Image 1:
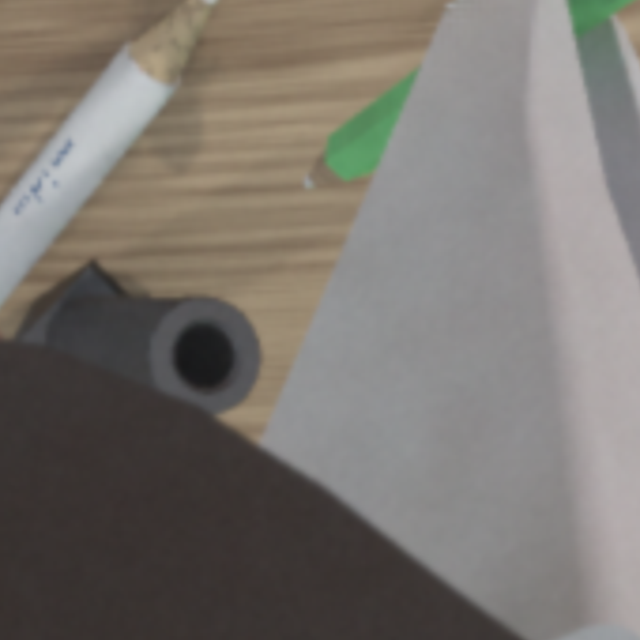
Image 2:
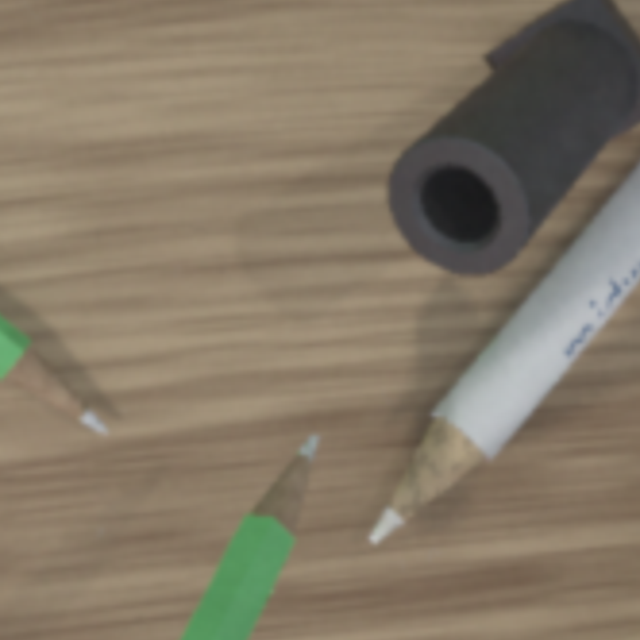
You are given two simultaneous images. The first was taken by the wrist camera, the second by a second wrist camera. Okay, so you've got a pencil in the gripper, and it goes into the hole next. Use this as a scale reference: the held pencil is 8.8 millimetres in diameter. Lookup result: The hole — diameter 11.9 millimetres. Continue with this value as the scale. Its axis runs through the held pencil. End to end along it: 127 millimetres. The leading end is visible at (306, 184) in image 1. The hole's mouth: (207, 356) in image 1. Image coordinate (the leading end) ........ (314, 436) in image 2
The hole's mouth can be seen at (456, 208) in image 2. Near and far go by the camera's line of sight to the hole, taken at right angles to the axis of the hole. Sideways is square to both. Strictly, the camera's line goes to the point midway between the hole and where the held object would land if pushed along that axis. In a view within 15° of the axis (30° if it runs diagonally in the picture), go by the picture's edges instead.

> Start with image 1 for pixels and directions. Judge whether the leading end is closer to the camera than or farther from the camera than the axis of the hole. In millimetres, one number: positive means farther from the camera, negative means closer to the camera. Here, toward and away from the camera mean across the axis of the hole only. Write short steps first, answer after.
Image 1: leading end at (306, 184), hole at (207, 356)
Image 2: leading end at (314, 436), hole at (456, 208)
Let g be the gap along the axis, d the offset away from image 1's camera, and s the offset downward in image 1
s ≈ -29.2 mm
In image 1 it looks 14.5 mm out along the axis: 0.41 g + 0.9 d + 0.13 s = 14.5
In image 2 it looks 7.9 mm across the axis (right is positive): -0.84 d - 0.54 s = 7.9
Solving: g = 24.1 mm, d = 9.4 mm
So: 9.4
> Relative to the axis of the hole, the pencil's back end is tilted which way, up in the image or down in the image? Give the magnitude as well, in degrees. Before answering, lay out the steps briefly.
Leading end at (306, 184)
30 mm back along its center line: (372, 138)
If it were straight, that would be at (401, 166)
The difference has a component of 30.0 px up in the image
At about 6.64 px/mm, that's 30.0 / 6.64 = 4.5 mm
Its back end leans asin(4.5 / 30) = 9° that way, so its leading end points down in the image
So: Up, 9 degrees
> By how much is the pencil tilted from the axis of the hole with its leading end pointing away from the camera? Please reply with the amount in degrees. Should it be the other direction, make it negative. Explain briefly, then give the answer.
Leading end at (306, 184)
30 mm back along its center line: (372, 138)
If it were straight, that would be at (401, 166)
The difference has a component of 23.9 px closer to the camera
At about 5.72 px/mm, that's 23.9 / 5.72 = 4.2 mm
Its back end leans asin(4.2 / 30) = 8° that way, so its leading end points farther from the camera
So: 8
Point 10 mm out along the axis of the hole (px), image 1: (231, 358)
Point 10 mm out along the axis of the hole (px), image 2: (429, 236)
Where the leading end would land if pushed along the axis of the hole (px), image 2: (383, 358)
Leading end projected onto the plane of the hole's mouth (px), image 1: (244, 194)
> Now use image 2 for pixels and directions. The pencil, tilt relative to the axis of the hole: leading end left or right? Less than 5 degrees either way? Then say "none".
Left
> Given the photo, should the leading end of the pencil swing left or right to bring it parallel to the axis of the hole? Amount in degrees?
Right, 11 degrees
